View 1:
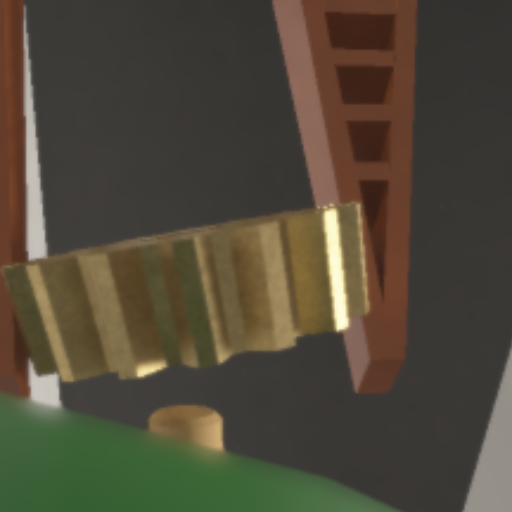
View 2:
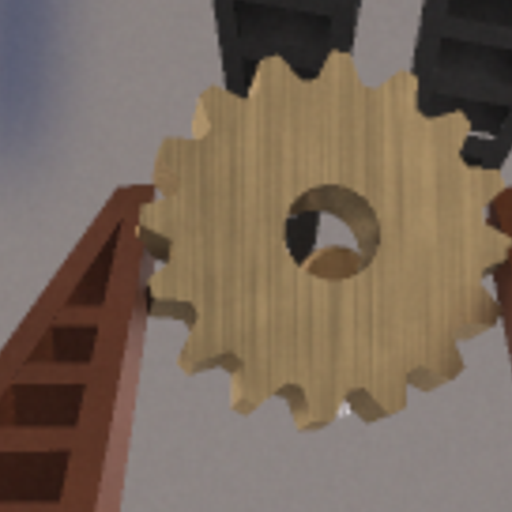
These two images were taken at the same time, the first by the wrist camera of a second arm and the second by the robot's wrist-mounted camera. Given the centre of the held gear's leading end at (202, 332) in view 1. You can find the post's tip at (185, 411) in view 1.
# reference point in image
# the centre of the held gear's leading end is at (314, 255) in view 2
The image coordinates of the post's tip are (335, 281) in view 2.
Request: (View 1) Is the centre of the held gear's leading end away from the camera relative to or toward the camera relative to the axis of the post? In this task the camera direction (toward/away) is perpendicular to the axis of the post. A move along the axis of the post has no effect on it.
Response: Toward
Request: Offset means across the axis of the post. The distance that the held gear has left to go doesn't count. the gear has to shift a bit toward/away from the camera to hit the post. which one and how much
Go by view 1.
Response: away, 1 mm
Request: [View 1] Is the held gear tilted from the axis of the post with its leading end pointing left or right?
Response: Right
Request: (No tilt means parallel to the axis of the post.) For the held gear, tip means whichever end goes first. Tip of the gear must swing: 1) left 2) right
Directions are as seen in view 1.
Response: 1
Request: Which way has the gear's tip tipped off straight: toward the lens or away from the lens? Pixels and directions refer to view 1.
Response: Away from the lens, by 2°.
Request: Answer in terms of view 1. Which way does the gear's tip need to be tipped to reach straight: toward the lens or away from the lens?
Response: Toward the lens, by 2°.
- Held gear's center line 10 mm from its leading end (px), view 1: (184, 245)
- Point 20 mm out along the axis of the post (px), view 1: (176, 245)
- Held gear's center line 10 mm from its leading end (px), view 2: (330, 234)
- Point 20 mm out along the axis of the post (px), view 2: (337, 249)
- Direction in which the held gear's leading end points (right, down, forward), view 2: [-0.18, 0.15, 0.97]
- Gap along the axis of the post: 10 mm
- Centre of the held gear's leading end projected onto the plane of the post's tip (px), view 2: (315, 271)
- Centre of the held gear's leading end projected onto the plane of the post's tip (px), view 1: (204, 413)
